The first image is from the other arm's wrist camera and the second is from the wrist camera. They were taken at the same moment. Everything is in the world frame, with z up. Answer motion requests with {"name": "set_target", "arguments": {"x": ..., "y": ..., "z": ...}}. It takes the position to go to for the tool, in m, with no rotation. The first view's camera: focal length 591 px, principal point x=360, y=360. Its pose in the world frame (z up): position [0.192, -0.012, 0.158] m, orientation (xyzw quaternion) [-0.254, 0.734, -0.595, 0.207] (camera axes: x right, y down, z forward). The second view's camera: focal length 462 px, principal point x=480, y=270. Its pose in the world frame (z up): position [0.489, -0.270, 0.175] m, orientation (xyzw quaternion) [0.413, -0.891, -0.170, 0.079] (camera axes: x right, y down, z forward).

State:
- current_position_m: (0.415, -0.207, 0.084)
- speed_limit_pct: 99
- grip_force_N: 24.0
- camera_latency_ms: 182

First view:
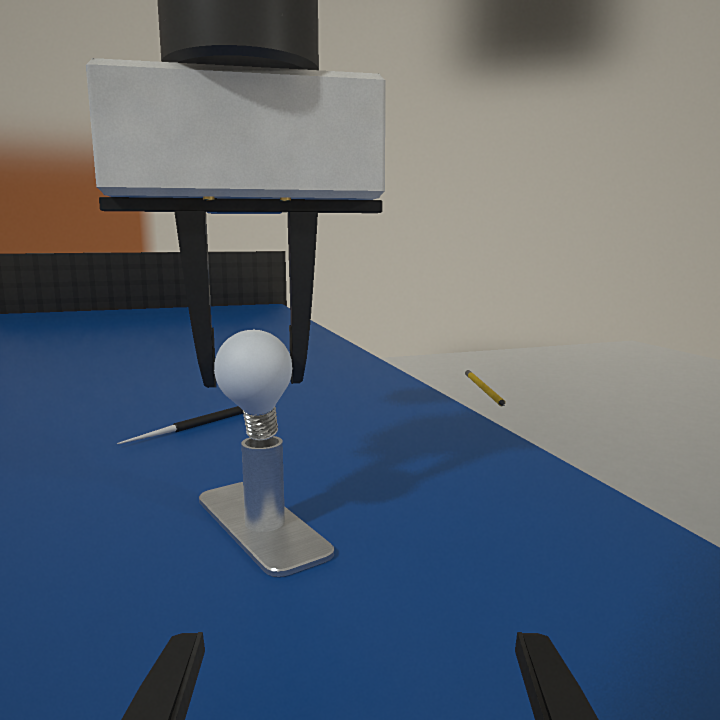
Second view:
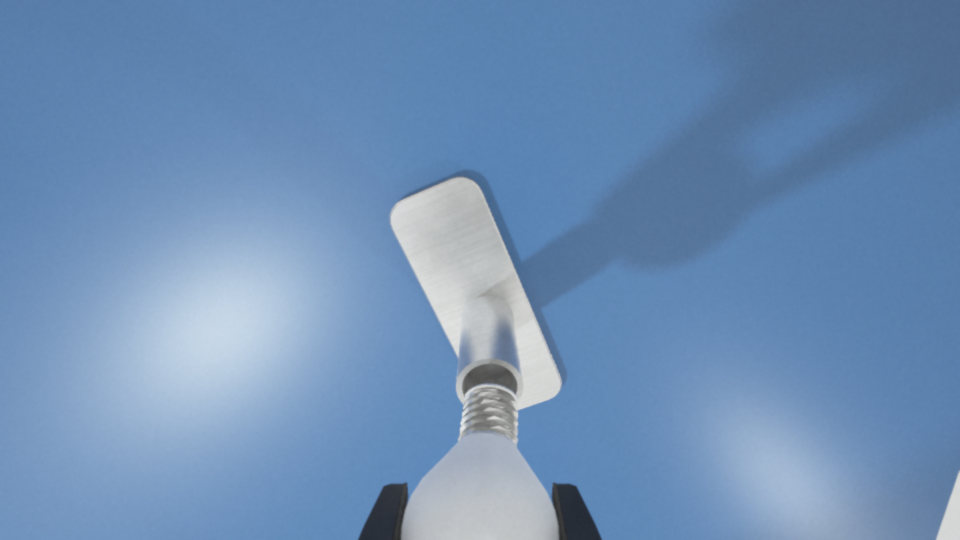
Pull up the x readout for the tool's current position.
0.415

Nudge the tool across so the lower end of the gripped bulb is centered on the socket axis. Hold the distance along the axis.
{"name": "set_target", "arguments": {"x": 0.415, "y": -0.207, "z": 0.084}}

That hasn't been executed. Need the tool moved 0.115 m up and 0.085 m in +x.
{"name": "set_target", "arguments": {"x": 0.500, "y": -0.207, "z": 0.199}}
